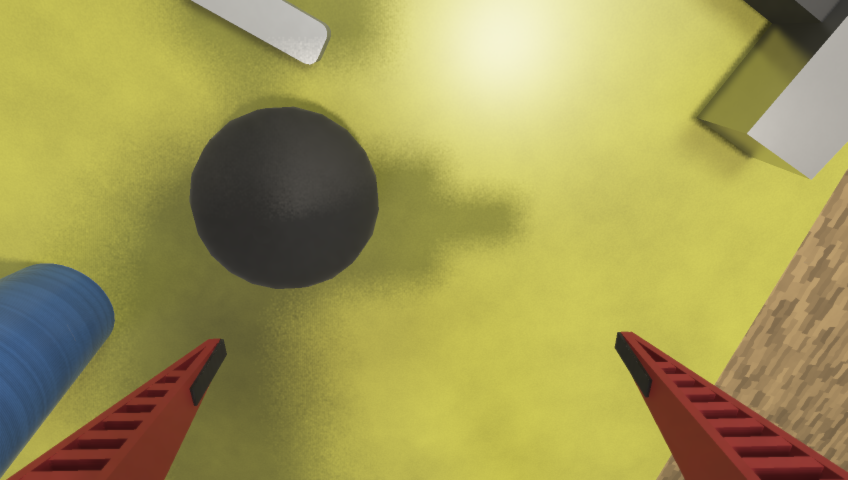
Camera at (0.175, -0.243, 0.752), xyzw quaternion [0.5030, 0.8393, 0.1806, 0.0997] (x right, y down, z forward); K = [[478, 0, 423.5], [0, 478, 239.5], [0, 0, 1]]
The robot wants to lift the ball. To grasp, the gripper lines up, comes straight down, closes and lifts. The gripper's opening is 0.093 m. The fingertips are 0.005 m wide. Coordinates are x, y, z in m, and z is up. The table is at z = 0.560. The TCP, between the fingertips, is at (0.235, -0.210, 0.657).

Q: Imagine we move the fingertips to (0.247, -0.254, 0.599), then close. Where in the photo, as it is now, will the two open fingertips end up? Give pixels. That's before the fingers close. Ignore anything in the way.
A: (151, 217) and (426, 212)

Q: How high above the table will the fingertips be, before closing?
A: 0.039 m

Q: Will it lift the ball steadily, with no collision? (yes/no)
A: yes

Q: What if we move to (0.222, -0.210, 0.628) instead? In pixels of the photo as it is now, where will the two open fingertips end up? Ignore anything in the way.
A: (278, 250) and (604, 245)

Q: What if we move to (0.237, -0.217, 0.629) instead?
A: (235, 280) and (555, 275)

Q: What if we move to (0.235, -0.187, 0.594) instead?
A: (348, 265) and (599, 261)

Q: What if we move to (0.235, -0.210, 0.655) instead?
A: (229, 340) and (611, 333)

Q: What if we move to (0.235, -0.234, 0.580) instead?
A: (240, 196) and (486, 193)

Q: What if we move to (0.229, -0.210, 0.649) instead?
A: (245, 308) and (617, 302)

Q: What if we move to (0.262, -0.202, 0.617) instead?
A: (265, 340) and (540, 336)
